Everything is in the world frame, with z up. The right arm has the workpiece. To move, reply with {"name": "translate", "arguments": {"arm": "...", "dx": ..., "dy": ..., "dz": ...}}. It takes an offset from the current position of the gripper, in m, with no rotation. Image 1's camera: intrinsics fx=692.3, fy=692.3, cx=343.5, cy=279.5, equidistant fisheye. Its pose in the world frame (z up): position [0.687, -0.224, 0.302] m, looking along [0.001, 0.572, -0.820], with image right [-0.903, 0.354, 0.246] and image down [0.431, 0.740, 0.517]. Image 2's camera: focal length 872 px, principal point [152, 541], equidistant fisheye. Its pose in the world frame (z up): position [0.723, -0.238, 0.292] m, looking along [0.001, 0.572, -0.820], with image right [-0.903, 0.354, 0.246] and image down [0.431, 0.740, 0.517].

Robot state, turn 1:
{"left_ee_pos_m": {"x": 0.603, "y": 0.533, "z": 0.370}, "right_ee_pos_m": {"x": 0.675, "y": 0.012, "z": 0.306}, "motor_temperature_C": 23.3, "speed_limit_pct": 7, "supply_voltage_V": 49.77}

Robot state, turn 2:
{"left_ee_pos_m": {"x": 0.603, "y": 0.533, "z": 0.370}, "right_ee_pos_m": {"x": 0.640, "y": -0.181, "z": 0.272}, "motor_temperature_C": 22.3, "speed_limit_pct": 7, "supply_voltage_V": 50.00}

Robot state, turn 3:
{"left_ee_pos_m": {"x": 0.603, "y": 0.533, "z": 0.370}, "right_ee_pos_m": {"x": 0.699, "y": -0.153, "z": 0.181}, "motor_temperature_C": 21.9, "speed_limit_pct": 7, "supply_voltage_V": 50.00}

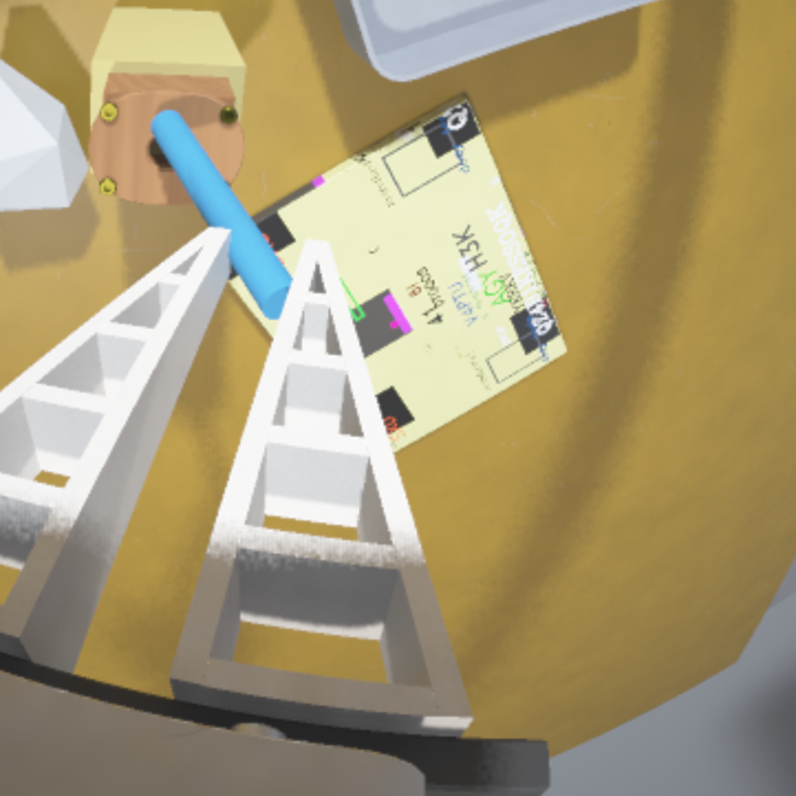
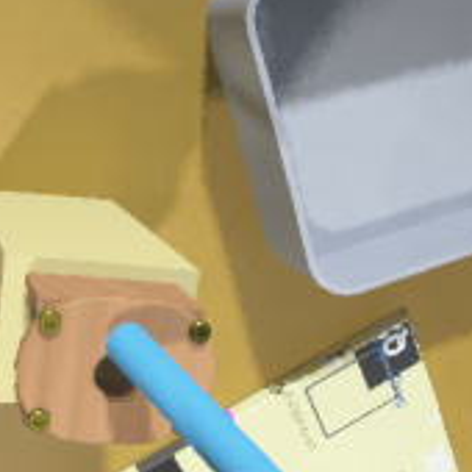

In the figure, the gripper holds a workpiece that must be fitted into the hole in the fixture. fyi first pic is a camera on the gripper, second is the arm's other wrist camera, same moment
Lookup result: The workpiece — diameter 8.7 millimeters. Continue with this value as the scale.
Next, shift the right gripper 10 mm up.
{"name": "translate", "arguments": {"arm": "right", "dx": 0.000, "dy": 0.000, "dz": 0.010}}
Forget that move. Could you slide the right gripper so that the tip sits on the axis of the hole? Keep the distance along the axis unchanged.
{"name": "translate", "arguments": {"arm": "right", "dx": 0.004, "dy": 0.008, "dz": 0.000}}
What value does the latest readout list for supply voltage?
50.00 V
